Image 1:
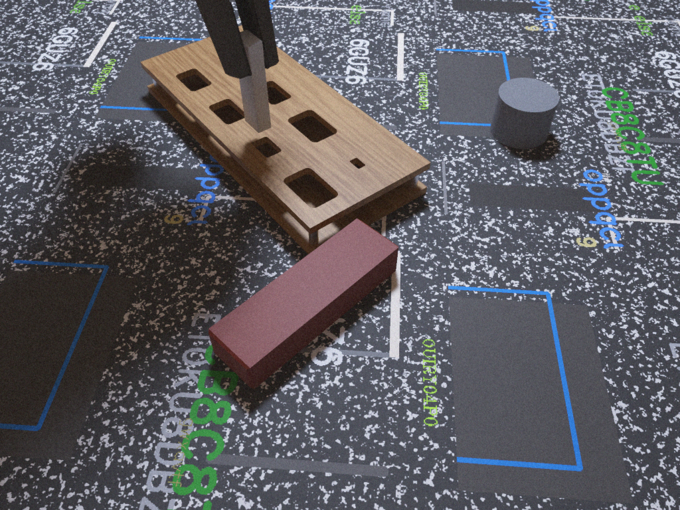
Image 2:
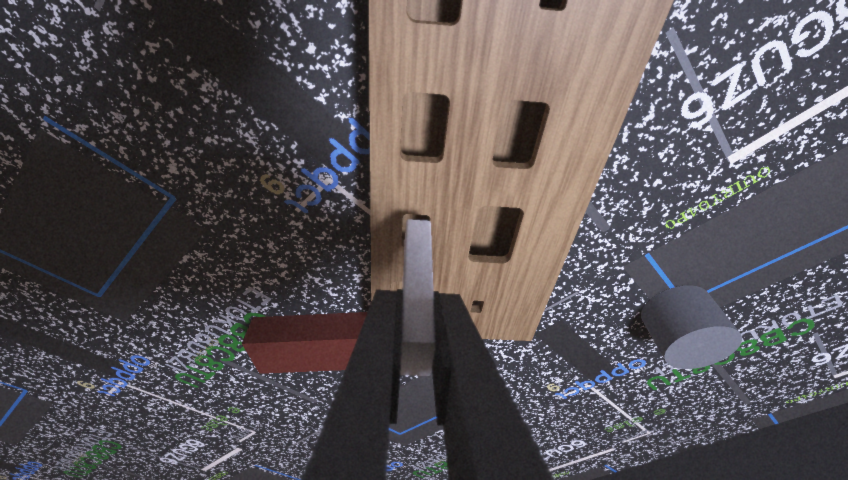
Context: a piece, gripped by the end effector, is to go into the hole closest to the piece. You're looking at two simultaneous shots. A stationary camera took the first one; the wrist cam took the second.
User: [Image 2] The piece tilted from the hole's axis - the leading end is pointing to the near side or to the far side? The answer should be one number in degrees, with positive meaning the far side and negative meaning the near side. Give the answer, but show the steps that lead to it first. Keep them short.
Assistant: Leading end at (417, 236)
30 mm back along its center line: (416, 301)
If it were straight, that would be at (416, 301)
The difference has a component of 0.0 px to the near side
At about 2.35 px/mm, that's 0.0 / 2.35 = 0.0 mm
Its rear end leans asin(0.0 / 30) = 0° that way
Final answer: 0
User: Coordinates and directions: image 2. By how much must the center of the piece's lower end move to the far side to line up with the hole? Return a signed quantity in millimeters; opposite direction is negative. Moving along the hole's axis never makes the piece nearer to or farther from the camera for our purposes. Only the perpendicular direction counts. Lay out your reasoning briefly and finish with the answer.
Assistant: Image 2: leading end at (417, 236), hole at (415, 231)
Image 1: leading end at (258, 123), hole at (266, 146)
Let g be the gap along the axis, d the offset away from image 2's camera, and s the offset to the right in image 2
s ≈ 0.6 mm
In image 2 it looks 1.7 mm out along the axis: 0.61 g + 0.79 d = 1.7
In image 1 it looks 12.6 mm out along the axis: 0.78 g - 0.53 d + 0.33 s = 12.6
Solving: g = 11.4 mm, d = -6.6 mm
Final answer: 6.6
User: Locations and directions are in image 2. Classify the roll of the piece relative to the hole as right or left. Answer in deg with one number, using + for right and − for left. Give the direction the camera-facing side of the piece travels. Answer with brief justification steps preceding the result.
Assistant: Across its leading end, its midline runs from (405, 235) to (428, 237)
Matched to the hole, that would run from (405, 236) to (428, 237)
So it's rolled about 0°
Final answer: 0
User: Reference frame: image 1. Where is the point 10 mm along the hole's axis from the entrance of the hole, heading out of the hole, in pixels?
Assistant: (264, 132)
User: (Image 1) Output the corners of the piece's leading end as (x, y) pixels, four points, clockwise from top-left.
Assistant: (244, 120), (257, 114), (271, 127), (258, 133)
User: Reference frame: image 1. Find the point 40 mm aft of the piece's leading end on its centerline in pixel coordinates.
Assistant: (249, 56)
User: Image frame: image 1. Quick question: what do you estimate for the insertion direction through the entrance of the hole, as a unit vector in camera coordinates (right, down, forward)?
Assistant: [0.00, 0.65, 0.76]
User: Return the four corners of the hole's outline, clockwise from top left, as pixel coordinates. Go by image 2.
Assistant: (402, 213), (430, 215), (427, 248), (401, 247)
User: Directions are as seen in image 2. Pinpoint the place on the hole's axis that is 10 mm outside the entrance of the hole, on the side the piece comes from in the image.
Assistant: (415, 248)
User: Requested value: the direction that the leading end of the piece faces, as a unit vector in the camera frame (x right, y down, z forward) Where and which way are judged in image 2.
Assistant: [-0.01, -0.63, 0.78]
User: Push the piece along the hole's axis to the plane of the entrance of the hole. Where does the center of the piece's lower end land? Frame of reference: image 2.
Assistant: (417, 217)
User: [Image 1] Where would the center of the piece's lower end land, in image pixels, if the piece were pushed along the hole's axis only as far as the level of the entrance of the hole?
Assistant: (260, 140)
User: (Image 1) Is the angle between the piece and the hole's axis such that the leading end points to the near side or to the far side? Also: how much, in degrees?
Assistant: 0 deg
